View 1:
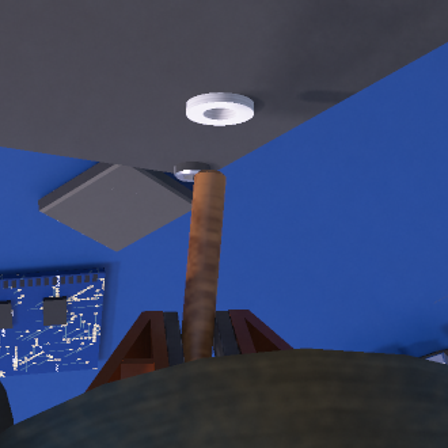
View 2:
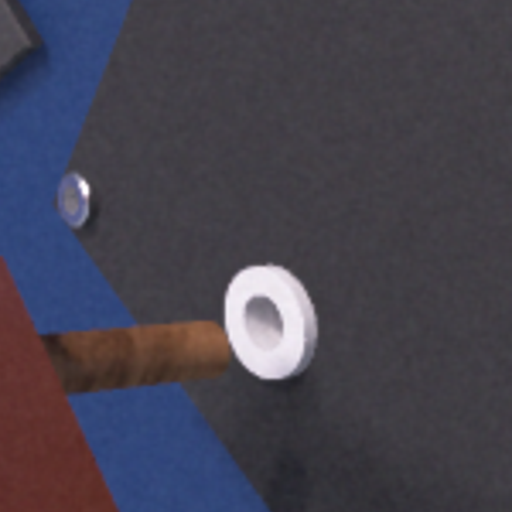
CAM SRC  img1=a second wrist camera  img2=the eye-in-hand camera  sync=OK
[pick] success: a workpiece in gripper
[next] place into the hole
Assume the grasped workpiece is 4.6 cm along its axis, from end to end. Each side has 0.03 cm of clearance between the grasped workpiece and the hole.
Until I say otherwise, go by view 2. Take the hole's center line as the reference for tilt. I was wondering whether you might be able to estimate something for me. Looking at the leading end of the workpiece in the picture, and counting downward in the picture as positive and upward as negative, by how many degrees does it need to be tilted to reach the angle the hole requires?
-3°

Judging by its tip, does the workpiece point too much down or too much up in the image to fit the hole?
down

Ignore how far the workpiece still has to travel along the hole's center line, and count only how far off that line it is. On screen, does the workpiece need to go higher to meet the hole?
Yes

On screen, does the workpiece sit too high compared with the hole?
No

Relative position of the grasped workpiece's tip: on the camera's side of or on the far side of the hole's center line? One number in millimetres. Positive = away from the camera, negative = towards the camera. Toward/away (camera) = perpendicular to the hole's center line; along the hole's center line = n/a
-6.0
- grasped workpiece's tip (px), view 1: (210, 173)
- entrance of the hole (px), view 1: (219, 114)
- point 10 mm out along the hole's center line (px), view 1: (219, 178)
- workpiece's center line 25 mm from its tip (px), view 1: (196, 346)
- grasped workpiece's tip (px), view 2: (215, 348)
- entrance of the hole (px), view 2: (262, 322)
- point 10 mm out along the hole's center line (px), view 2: (176, 337)
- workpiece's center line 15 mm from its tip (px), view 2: (62, 363)
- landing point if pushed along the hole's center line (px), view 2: (314, 330)
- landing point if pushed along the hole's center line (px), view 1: (211, 99)

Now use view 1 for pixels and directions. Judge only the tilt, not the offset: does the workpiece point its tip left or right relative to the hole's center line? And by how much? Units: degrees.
right, 4°
